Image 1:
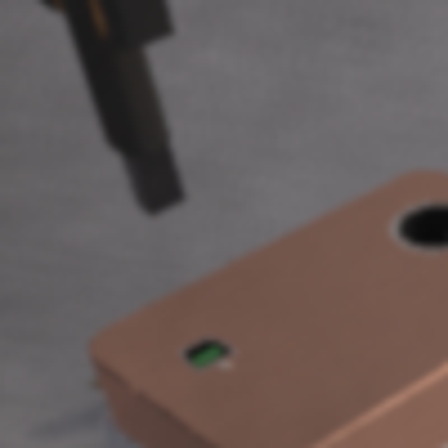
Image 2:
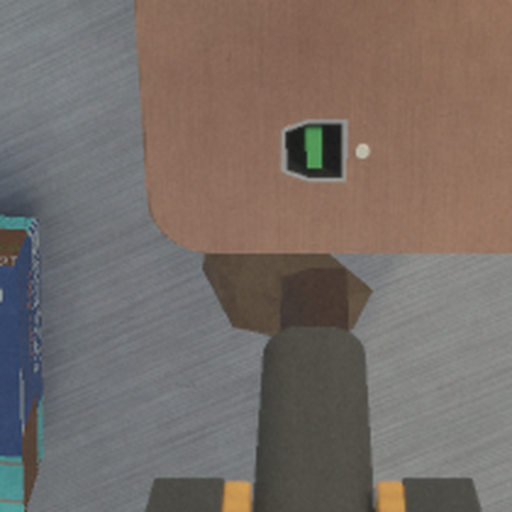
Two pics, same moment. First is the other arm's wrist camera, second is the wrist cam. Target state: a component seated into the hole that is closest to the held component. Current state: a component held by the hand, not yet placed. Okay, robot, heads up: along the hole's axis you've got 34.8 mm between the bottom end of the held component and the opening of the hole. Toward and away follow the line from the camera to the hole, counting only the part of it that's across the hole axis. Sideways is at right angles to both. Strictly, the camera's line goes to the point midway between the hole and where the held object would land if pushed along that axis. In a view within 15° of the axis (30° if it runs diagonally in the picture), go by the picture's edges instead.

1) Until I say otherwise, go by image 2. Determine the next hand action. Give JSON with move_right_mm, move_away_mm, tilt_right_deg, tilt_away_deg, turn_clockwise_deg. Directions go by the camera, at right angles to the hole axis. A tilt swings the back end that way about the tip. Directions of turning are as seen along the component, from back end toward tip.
{"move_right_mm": -0.1, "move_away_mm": -0.1, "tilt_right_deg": 0, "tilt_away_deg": 0, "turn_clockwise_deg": 0}

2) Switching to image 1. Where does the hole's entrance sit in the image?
[205, 352]

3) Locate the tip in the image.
[158, 202]

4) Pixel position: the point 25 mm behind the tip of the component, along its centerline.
[118, 73]

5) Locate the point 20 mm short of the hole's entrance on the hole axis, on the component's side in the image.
[179, 269]

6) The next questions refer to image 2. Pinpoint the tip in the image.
[314, 296]

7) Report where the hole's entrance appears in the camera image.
[314, 150]

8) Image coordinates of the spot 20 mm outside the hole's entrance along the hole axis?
[313, 226]

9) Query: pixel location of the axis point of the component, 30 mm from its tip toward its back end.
[313, 492]

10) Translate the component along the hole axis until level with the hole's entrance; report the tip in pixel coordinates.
[314, 151]

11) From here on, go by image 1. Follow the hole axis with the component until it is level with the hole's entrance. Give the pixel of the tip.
[205, 353]

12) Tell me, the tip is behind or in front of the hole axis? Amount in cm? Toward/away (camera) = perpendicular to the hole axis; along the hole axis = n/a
in front, 0.01 cm
